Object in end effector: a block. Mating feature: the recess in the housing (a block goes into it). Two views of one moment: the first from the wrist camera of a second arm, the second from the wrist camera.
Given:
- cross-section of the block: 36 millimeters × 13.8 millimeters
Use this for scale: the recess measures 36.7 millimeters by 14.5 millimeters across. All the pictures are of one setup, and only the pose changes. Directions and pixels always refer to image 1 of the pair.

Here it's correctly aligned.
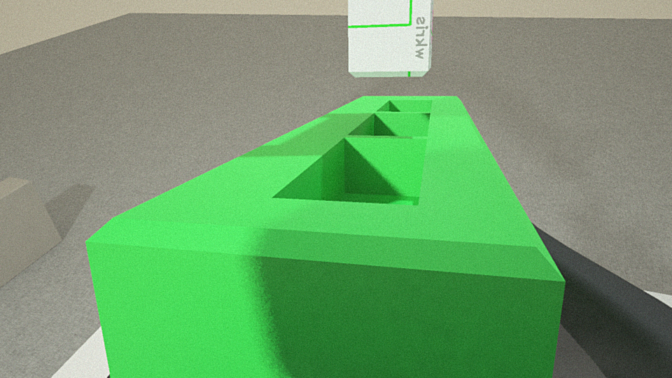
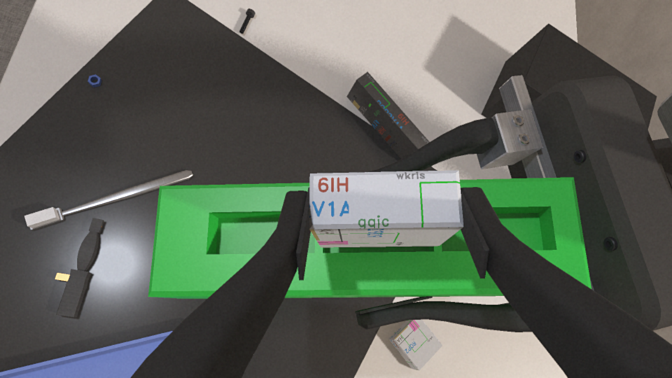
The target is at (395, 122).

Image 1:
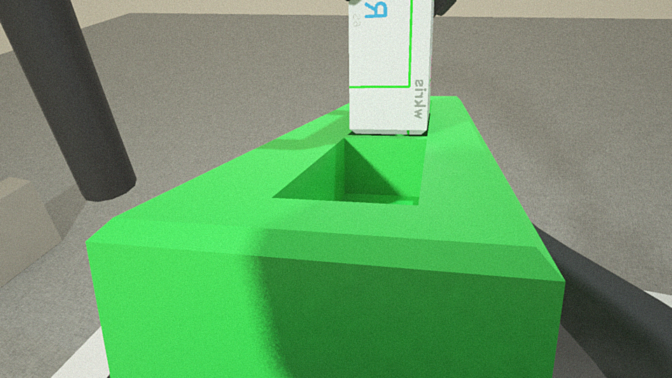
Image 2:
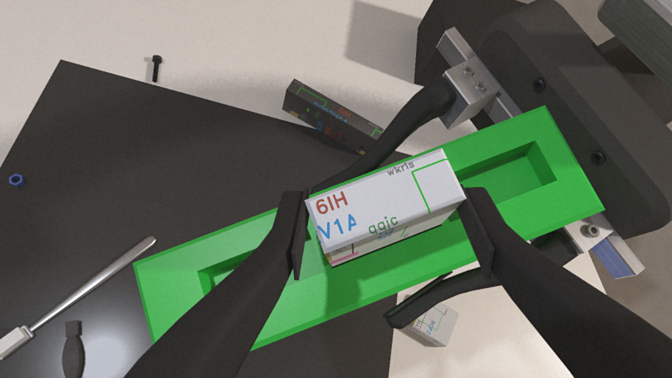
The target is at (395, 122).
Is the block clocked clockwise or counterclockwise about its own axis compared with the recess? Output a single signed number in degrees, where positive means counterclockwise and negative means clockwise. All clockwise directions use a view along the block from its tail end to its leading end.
0.0
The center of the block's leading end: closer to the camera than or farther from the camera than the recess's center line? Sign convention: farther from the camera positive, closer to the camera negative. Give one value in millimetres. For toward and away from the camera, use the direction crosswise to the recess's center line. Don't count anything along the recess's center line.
-0.1
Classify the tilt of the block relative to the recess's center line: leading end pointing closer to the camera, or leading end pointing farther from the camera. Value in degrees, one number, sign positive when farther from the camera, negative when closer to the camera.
0.1

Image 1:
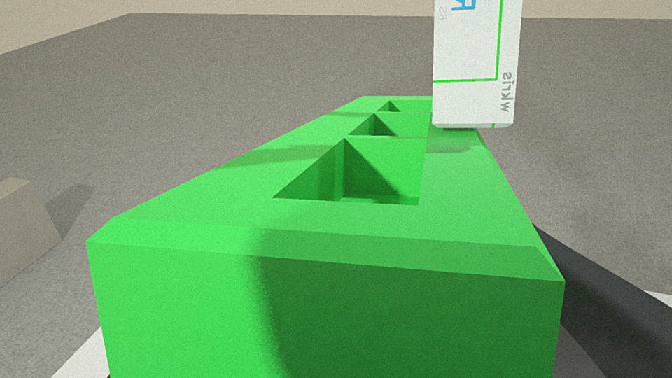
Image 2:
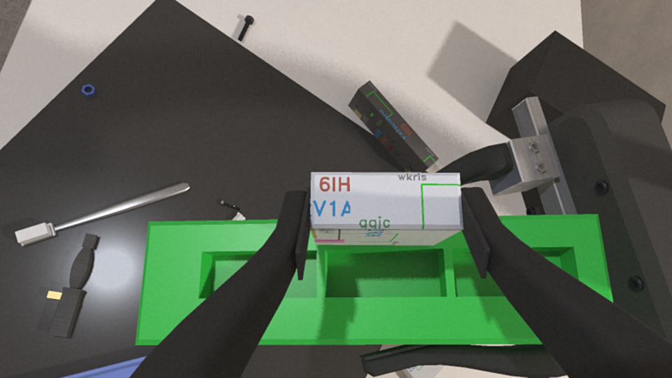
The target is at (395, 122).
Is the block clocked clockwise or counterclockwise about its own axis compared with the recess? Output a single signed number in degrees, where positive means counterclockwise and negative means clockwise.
-0.7
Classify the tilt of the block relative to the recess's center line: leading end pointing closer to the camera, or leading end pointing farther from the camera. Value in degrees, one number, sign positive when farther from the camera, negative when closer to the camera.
2.9

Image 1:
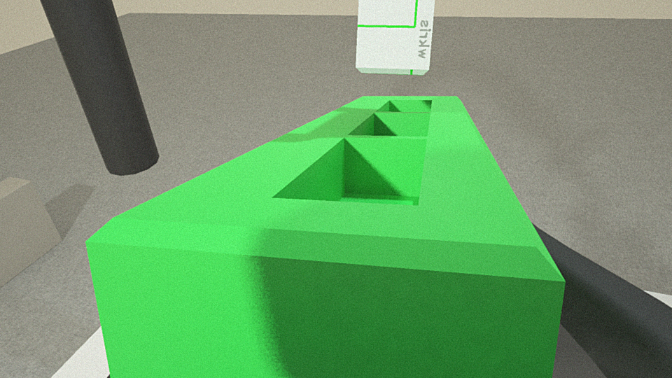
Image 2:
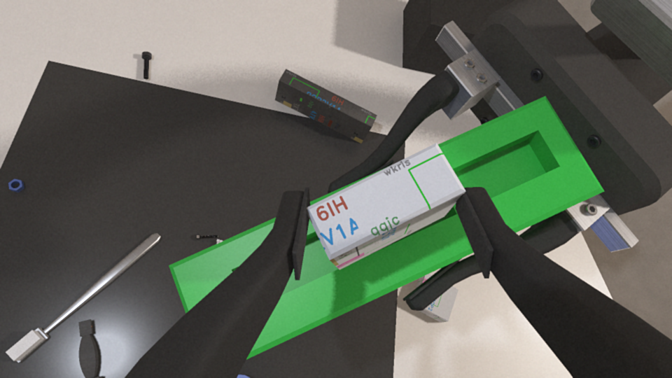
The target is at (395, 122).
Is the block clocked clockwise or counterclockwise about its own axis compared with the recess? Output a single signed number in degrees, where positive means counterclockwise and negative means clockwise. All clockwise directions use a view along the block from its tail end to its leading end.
2.0
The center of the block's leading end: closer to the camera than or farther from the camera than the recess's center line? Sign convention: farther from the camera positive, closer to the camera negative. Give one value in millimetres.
7.3
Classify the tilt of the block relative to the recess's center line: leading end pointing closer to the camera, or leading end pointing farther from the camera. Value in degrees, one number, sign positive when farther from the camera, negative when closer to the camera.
-1.7

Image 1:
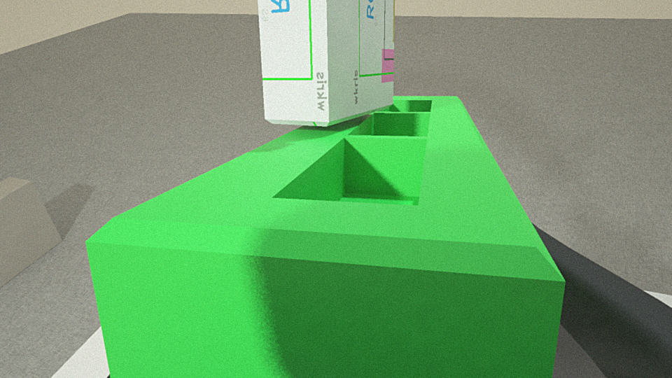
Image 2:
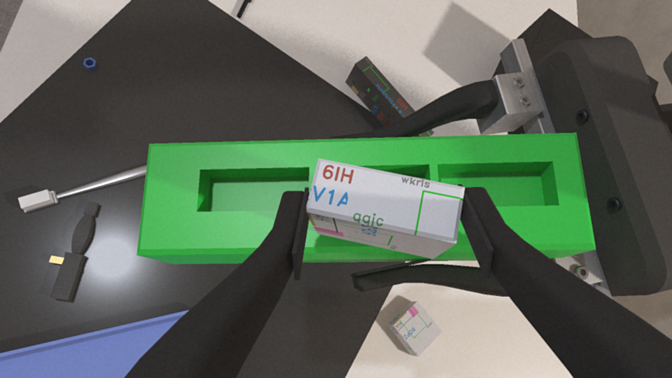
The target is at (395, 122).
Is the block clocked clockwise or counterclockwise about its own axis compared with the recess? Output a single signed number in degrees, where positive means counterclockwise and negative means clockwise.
-13.1
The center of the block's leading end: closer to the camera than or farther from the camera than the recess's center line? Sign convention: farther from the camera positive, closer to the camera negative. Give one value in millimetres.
0.8
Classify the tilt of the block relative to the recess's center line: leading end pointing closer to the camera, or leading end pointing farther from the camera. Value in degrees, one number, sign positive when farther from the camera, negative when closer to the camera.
0.0
